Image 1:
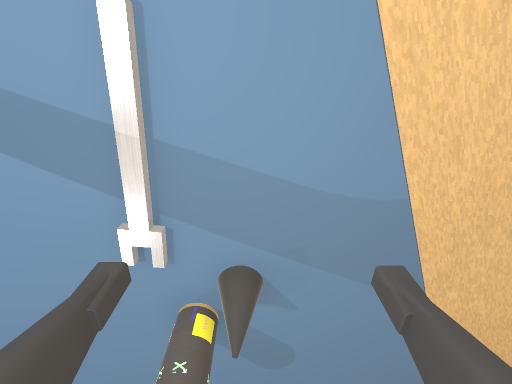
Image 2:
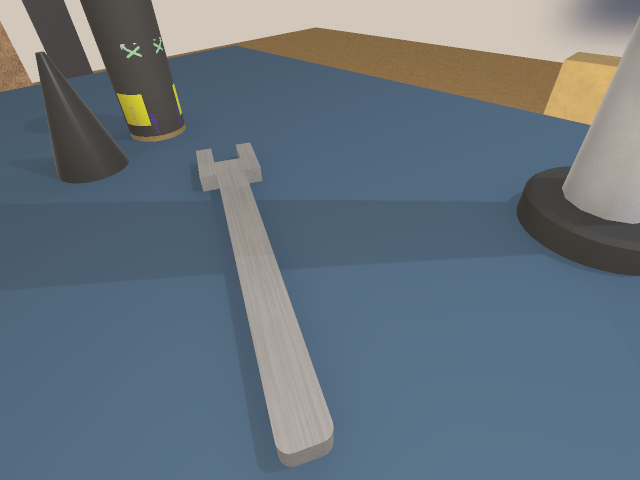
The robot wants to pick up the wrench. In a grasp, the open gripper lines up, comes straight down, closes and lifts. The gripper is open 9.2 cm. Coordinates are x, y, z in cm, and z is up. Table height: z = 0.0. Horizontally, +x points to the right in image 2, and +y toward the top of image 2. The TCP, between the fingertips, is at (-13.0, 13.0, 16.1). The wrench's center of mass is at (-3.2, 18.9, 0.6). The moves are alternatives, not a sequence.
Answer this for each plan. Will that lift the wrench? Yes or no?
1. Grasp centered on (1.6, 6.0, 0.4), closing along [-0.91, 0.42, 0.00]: No
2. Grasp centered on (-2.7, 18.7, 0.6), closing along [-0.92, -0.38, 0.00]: Yes
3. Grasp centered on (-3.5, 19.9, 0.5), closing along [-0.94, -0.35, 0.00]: Yes
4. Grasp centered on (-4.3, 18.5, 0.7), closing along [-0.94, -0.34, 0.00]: Yes
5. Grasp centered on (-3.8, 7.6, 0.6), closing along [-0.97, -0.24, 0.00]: No
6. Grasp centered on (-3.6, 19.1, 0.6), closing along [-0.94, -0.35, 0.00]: Yes
